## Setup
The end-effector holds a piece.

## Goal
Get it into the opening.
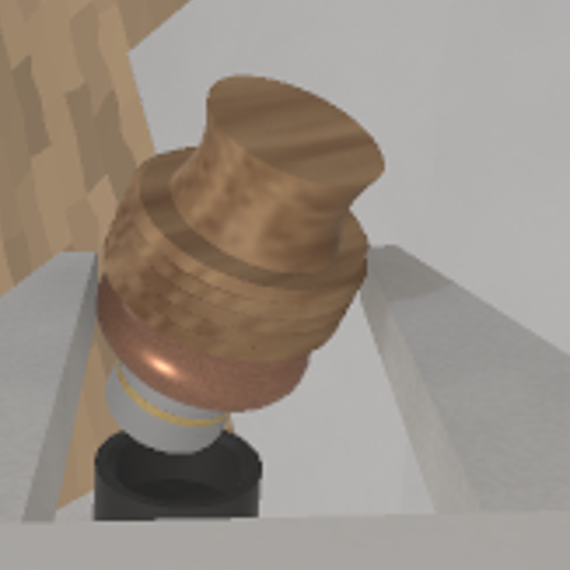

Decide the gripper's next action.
Tilt the piece's back end 17° to the left and 14° further from the camera, pivoting on its leading end. Move the piece 2.5 mm to the right and 0.6 mm nearer to the camera. Then slide it straight in.
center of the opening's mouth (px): (178, 461)
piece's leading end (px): (162, 408)
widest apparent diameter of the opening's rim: 133 px
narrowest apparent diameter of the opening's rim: 70 px
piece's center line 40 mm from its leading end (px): (280, 163)
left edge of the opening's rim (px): (112, 458)
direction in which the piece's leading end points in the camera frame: [-0.36, 0.76, 0.53]
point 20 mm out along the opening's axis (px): (186, 325)
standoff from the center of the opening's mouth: 7.5 mm
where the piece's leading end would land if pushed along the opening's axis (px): (160, 458)
